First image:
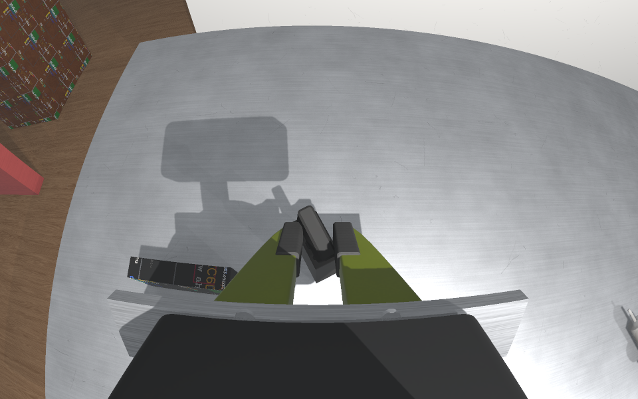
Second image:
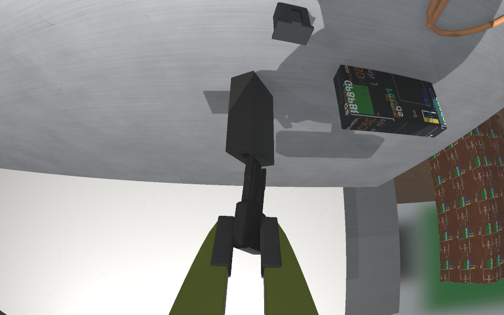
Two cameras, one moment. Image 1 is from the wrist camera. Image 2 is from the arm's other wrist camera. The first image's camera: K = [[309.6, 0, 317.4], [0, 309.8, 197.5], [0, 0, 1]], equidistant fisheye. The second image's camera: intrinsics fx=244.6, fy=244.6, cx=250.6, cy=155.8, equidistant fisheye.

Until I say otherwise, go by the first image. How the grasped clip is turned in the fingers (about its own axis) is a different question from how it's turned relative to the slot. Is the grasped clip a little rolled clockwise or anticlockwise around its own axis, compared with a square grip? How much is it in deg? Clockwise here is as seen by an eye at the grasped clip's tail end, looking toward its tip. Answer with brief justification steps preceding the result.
Across its tip, its midline runs from (302, 230) to (317, 258)
Square in the fingers, that would run from (309, 229) to (309, 260)
So it's rolled about 28° anticlockwise
So: anticlockwise, 28 degrees
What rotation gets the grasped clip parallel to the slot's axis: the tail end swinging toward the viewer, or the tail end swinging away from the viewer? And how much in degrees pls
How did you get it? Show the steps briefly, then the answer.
Tip at (309, 244)
50 mm back along its center line: (316, 233)
If it were straight, that would be at (307, 213)
The difference has a component of 19.4 px toward the viewer
At about 2.21 px/mm, that's 19.4 / 2.21 = 8.8 mm
Its tail end leans asin(8.8 / 50) = 10° that way, so its tip points away from the viewer
So: away, 10 degrees
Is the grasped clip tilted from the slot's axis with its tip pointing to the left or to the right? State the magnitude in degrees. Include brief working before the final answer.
Tip at (309, 244)
50 mm back along its center line: (316, 233)
If it were straight, that would be at (307, 213)
The difference has a component of 8.6 px to the right
At about 2.34 px/mm, that's 8.6 / 2.34 = 3.7 mm
Its tail end leans asin(3.7 / 50) = 4° that way, so its tip points to the left
So: left, 4 degrees
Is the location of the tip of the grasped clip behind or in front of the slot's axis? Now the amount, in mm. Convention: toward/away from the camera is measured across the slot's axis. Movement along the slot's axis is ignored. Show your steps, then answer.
The first image: tip at (309, 244), slot at (315, 239)
The second image: tip at (257, 163), slot at (251, 159)
Let g be the gap along the axis, d the offset away from the first image's camera, and s the offset to the right in the first image
s ≈ -3.7 mm
In the first image it looks -3.1 mm out along the axis: 0.28 g + 0.96 d + 0.03 s = -3.1
In the second image it looks 2.3 mm out along the axis: 0.94 g + 0.34 d + 0.02 s = 2.3
Solving: g = 4.1 mm, d = -4.3 mm
So: in front, 4.3 mm
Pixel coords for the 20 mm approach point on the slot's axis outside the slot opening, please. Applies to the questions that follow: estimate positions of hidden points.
(315, 228)
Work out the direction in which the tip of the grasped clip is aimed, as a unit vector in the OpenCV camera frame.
[-0.08, 0.25, 0.97]
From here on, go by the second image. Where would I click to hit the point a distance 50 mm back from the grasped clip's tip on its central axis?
(247, 247)
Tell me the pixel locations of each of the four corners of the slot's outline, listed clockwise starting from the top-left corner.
(239, 154), (247, 152), (262, 163), (255, 164)
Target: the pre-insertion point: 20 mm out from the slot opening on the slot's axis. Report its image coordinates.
(250, 190)
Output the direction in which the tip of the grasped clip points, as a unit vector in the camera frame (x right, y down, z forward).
[0.10, -0.85, 0.51]
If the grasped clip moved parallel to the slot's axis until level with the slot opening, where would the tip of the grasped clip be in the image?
(257, 156)
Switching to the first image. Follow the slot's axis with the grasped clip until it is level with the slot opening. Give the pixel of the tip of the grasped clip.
(310, 246)
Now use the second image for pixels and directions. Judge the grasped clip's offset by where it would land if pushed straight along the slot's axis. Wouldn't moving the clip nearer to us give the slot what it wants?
No
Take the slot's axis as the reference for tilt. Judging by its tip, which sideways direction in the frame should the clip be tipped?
Left
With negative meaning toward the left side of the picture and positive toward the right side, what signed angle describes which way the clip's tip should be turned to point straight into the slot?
-5°
